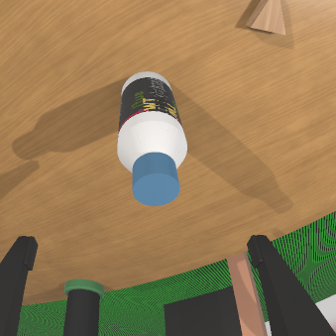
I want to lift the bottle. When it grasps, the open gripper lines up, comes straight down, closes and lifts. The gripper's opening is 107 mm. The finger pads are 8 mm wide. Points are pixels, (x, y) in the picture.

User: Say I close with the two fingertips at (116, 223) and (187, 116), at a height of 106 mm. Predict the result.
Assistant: It's held firmly, and lifts cleanly.
